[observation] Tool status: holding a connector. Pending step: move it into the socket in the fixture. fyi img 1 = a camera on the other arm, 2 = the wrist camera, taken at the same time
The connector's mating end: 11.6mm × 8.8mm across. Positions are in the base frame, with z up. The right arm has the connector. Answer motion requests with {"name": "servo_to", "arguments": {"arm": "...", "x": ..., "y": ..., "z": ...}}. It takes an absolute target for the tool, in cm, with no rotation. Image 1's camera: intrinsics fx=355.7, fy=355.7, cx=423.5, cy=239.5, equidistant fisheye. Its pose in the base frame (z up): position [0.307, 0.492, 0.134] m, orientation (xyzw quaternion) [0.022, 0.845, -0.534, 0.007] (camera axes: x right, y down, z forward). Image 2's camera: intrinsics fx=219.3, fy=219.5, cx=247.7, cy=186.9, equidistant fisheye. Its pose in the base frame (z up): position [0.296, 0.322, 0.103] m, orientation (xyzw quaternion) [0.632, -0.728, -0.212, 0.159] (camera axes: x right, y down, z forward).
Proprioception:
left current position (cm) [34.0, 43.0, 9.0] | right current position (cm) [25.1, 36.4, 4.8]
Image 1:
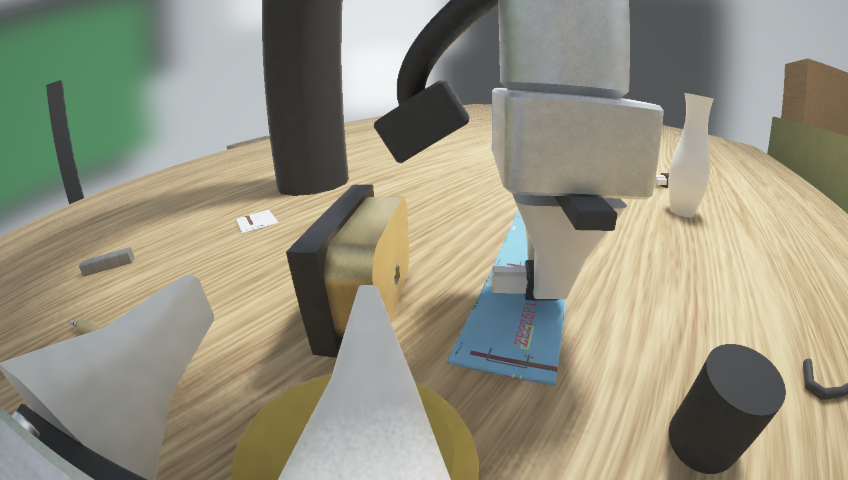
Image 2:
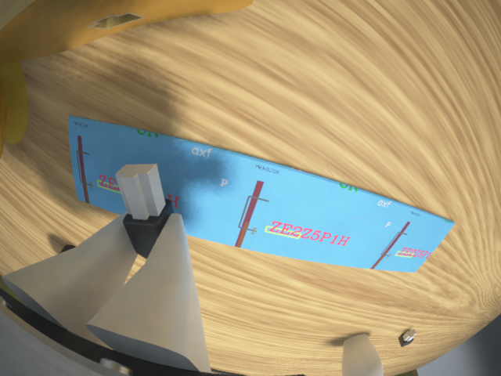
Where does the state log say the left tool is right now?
[34.0, 43.0, 9.0]
